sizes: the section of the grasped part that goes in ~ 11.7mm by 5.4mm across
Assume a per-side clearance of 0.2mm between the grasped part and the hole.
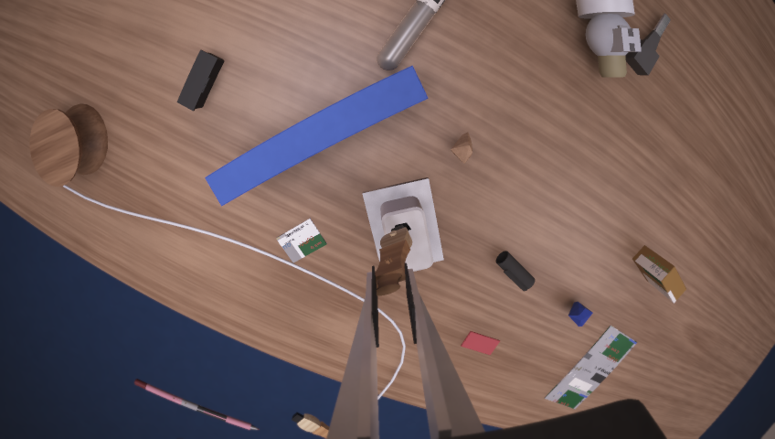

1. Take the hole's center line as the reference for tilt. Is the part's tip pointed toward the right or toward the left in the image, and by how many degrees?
Toward the right, 9°
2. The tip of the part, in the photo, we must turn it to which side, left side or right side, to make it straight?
left
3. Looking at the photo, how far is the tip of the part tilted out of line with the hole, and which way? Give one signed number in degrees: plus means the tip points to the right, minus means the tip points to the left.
9°
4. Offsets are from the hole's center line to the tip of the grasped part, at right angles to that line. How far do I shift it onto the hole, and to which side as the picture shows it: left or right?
2.4 mm to the right
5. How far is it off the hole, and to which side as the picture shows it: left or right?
2.4 mm to the left
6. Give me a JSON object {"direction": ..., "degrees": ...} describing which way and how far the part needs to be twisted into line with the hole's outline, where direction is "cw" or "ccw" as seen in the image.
{"direction": "cw", "degrees": 12}
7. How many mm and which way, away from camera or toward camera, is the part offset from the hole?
1.2 mm toward the camera.
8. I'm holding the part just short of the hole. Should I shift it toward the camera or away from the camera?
I should shift it away from the camera.
